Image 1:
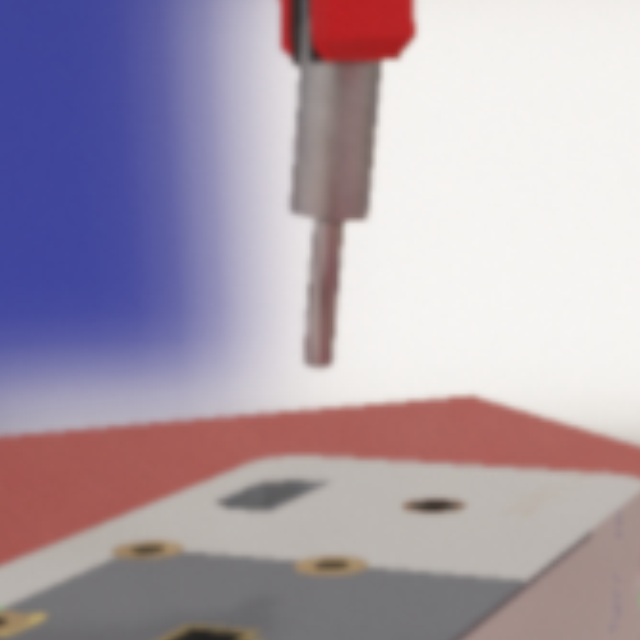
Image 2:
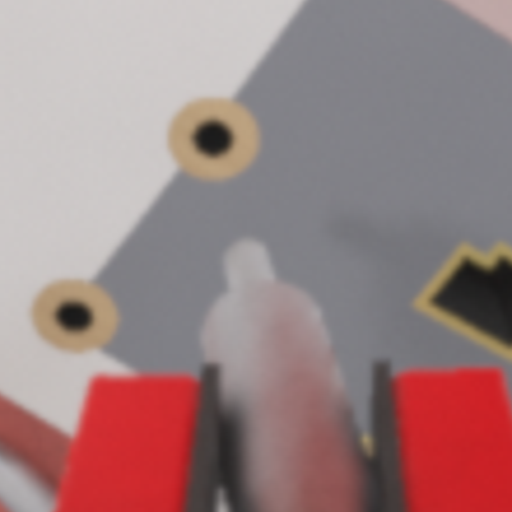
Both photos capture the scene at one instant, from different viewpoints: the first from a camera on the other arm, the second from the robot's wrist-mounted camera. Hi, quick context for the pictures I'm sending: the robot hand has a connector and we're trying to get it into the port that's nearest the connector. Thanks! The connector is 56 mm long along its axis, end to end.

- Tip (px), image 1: (317, 367)
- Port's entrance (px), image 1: (331, 565)
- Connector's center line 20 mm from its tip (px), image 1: (330, 197)
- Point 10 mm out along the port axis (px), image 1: (329, 489)
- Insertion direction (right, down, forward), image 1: [0.02, 0.94, 0.35]
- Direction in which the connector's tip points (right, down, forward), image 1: [-0.09, 0.90, 0.43]
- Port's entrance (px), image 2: (213, 138)
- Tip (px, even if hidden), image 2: (245, 257)
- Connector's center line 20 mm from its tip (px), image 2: (265, 343)
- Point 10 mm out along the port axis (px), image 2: (208, 174)
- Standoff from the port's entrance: 26.2 mm
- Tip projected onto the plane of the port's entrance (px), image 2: (252, 152)
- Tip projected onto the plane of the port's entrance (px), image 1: (324, 574)
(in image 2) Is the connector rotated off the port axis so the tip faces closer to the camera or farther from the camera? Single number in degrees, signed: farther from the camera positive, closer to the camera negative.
6.0
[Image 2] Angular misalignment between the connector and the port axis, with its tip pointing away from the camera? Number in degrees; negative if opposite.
6.0
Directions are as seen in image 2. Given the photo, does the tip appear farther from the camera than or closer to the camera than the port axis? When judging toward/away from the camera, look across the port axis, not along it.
Farther
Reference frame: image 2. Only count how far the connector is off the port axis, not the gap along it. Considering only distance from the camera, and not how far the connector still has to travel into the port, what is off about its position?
It is too far from the camera
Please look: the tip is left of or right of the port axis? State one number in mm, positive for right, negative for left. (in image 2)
4.4
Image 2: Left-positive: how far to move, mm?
4.4 mm
